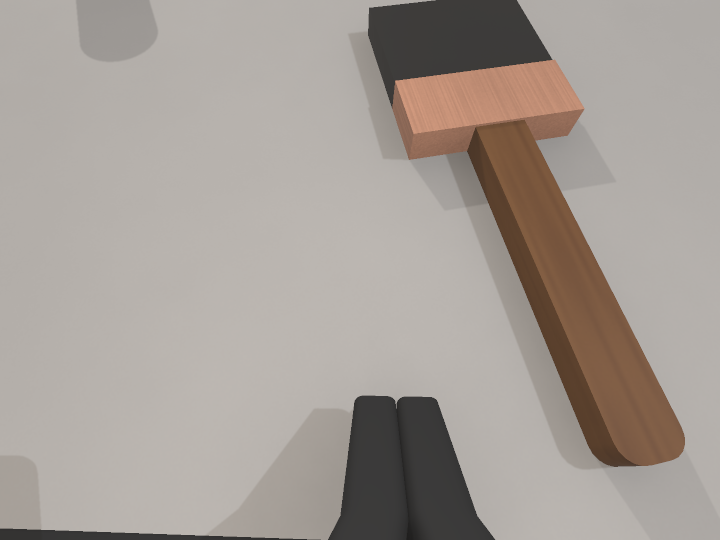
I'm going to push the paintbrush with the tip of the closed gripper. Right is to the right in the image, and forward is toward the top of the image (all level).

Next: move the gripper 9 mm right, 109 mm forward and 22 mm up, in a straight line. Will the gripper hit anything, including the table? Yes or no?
No
